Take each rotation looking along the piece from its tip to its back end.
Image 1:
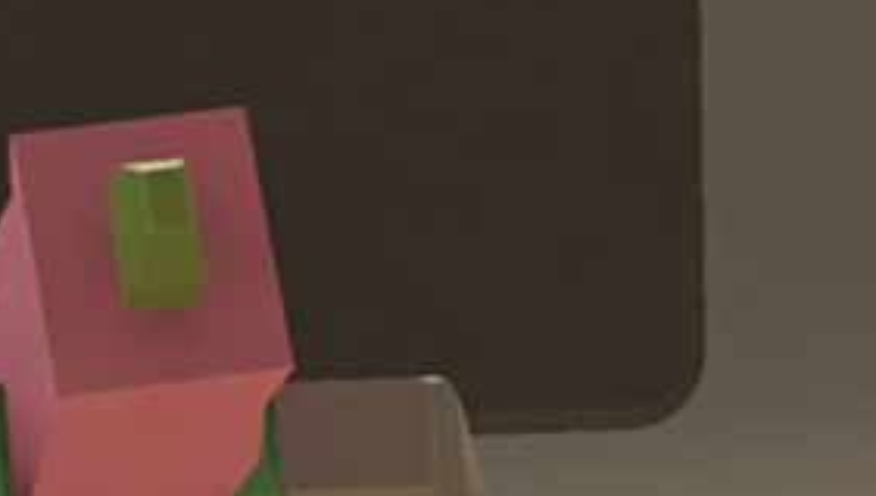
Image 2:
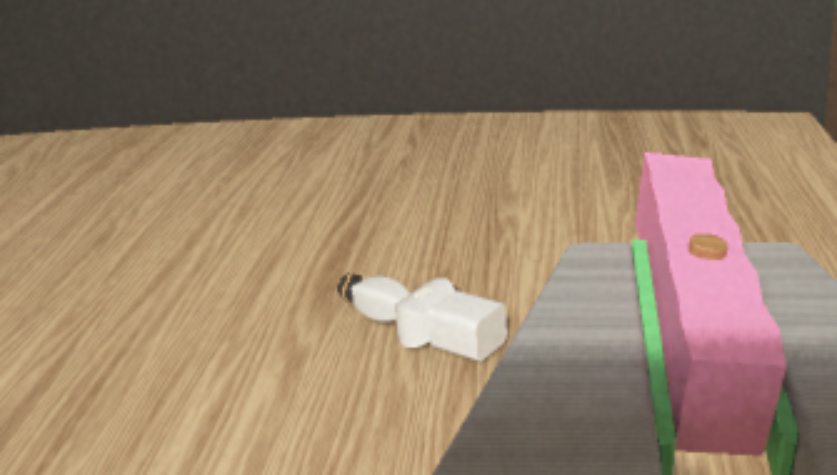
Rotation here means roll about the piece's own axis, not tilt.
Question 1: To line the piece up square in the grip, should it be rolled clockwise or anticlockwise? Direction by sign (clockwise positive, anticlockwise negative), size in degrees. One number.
5.9
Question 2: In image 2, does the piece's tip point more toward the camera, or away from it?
Away
